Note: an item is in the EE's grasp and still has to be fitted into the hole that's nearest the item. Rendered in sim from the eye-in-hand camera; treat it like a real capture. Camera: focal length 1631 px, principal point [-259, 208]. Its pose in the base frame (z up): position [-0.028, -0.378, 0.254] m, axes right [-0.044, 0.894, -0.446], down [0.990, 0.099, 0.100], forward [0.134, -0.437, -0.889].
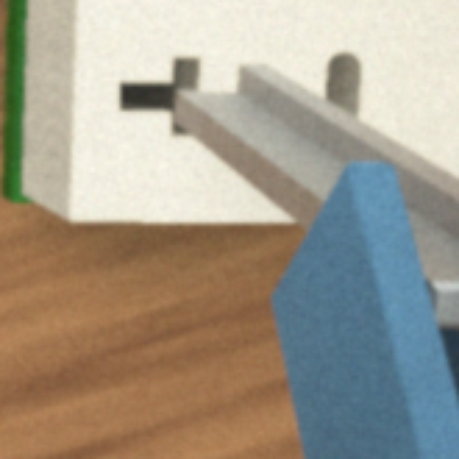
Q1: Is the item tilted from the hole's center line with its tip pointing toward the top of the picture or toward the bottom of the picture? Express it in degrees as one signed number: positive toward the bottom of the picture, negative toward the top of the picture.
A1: -10
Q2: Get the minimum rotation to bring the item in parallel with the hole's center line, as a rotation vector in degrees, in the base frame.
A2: [1, -9, 5]
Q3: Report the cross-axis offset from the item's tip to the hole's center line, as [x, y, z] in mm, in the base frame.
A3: [0.2, 0.0, 0.0]
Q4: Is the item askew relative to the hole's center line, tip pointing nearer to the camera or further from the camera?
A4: Nearer
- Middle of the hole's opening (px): [160, 97]
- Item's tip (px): [217, 105]
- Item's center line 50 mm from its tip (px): [407, 243]
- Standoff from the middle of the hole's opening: 23.1 mm
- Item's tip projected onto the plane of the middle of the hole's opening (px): [160, 95]
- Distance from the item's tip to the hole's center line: 0.2 mm
